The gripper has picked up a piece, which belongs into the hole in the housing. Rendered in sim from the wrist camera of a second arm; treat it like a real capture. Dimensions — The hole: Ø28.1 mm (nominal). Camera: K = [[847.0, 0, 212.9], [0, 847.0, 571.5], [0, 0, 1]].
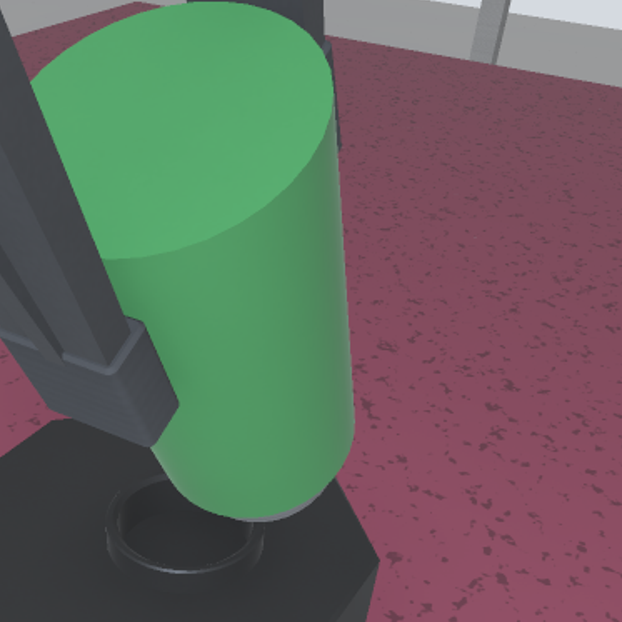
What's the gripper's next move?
Swing the piece's top 14 degrees right and 22 degrees away from the camera, pivoting on its lower end. Shift the piece 15 mm left and 3 mm away from the camera. Then guide it straight in.
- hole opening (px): (185, 516)
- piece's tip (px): (264, 459)
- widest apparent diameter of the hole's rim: 136 px
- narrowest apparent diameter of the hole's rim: 88 px
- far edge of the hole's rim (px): (189, 474)
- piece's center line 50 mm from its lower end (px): (204, 271)
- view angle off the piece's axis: 33 degrees
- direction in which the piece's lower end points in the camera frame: [0.22, 0.40, 0.89]
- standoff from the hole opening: 18 mm
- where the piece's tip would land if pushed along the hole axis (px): (258, 529)
